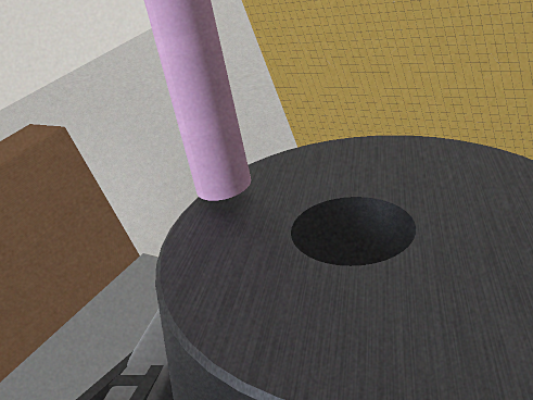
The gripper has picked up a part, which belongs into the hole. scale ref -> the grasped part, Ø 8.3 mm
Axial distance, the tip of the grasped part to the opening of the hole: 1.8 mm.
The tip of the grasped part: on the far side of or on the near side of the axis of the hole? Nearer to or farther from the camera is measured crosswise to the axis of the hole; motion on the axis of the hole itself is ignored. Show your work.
Leading end at (224, 185), hole at (353, 227)
Gap along the axis ≈ 1.8 mm
Pushed straight in, it lands at (225, 195)
Its miss has a component of 44.3 px to the far side
Scale that way ≈ 3.47 px/mm
Offset = 44.3 / 3.47 = 12.8 mm
Final answer: far side
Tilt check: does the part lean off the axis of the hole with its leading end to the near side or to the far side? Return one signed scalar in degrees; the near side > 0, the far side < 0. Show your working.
If it were straight, the part would be seen about 63° from end-on
It's seen about 60° from end-on
Its tail end leans 63 - 60 = 3° to the near side, so its leading end points to the far side
Final answer: -3
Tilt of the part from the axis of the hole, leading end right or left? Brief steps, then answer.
Leading end at (224, 185)
20 mm back along its center line: (193, 64)
If it were straight, that would be at (211, 60)
The difference has a component of 16.5 px left
At about 7.34 px/mm, that's 16.5 / 7.34 = 2.2 mm
Its tail end leans asin(2.2 / 20) = 6° that way, so its leading end points right
Final answer: right
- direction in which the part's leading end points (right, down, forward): [0.10, 0.91, 0.41]
